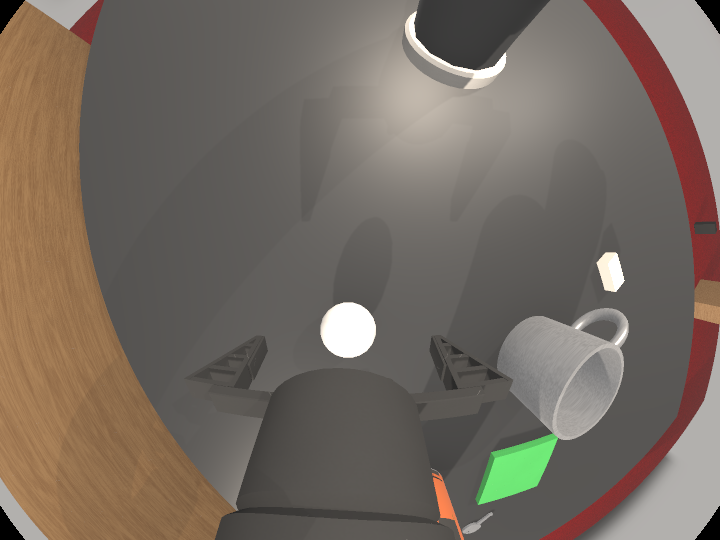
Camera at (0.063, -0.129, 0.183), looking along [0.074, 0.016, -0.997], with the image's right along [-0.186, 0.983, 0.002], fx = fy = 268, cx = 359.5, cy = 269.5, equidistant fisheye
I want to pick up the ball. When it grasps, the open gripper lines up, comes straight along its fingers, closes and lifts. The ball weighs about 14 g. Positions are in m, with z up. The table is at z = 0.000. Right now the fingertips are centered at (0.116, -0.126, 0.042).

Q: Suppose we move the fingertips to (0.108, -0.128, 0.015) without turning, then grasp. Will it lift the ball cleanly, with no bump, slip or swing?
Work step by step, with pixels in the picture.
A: Open fingertips: (276, 318) and (419, 318)
Their height above the table: 0.015 m
Way in: clear.
The fingers overlap it by 0.022 m from their tips.
Width at the pads: 0.034 m
Once gripped, the pads press on it head-on.
Weight: about 14 g
Center of mass: (348, 330)
The pads can hold that.
Answer: Yes
